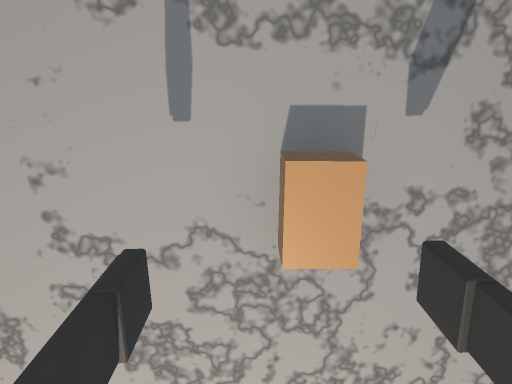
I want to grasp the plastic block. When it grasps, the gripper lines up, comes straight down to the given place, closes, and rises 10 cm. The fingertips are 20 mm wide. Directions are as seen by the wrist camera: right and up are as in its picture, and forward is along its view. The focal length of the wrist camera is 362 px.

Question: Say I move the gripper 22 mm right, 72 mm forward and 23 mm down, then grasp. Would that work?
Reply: No

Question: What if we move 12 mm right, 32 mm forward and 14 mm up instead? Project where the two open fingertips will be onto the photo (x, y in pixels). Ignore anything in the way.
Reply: (199, 229) and (412, 223)

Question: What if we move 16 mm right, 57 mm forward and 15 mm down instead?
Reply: (215, 281) and (399, 276)

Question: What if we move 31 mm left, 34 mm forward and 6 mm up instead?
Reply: (101, 245) and (312, 239)
